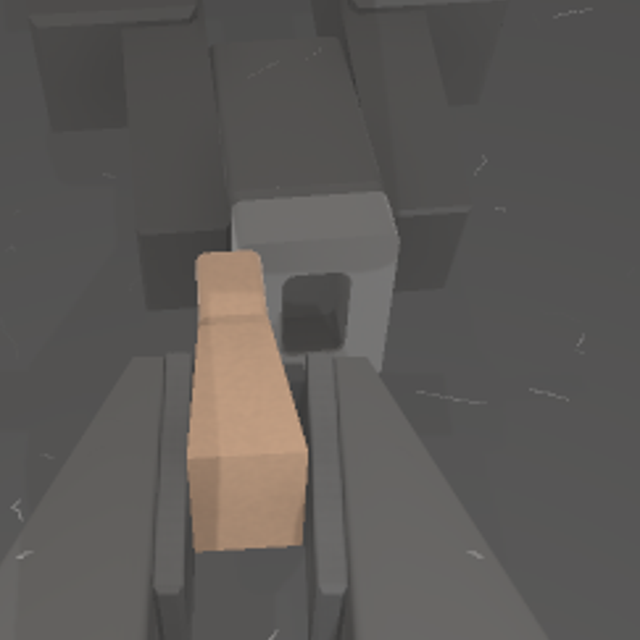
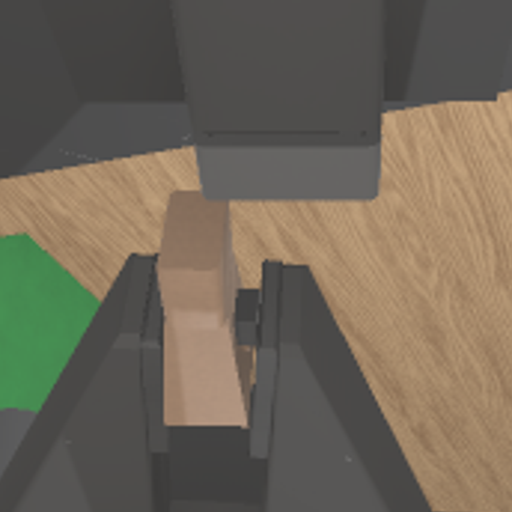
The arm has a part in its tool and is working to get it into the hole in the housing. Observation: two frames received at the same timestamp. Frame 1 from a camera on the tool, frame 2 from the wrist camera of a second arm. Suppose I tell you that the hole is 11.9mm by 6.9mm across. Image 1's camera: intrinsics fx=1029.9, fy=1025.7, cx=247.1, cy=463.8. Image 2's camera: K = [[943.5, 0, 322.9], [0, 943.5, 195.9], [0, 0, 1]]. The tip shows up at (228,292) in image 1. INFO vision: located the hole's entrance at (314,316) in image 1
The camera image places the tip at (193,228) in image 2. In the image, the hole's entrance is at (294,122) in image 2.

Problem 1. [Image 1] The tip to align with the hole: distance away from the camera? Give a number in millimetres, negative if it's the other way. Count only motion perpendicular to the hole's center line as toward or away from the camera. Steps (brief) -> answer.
Image 1: tip at (228,292), hole at (314,316)
Image 2: tip at (193,228), hole at (294,122)
Let g be the gap along the axis, d the offset away from image 1's camera, and s the offset to the right in image 1
s ≈ -8.4 mm
In image 1 it looks -4.0 mm out along the axis: 0.71 g + 0.7 d + 0.04 s = -4.0
In image 2 it looks 9.9 mm out along the axis: 0.74 g - 0.66 d + 0.14 s = 9.9
Solving: g = 5.4 mm, d = -10.7 mm
So: 10.7
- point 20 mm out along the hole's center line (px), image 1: (344,458)
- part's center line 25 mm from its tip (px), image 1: (247,494)
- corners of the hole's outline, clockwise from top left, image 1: (284,278), (349,273), (342,350), (282,355)
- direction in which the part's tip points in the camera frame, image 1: [-0.07, -0.79, 0.62]
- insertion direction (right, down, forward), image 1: [-0.11, -0.79, 0.60]
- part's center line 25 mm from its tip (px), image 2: (210,370)
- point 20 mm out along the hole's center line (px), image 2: (300,250)
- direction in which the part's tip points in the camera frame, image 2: [0.02, -0.69, -0.72]
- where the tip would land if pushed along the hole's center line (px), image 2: (186,190)
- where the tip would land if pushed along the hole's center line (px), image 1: (223,256)

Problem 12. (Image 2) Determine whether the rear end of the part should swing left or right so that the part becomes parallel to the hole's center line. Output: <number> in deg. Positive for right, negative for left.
2

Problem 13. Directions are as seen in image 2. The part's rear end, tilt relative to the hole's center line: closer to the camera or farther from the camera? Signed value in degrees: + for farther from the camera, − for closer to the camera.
0
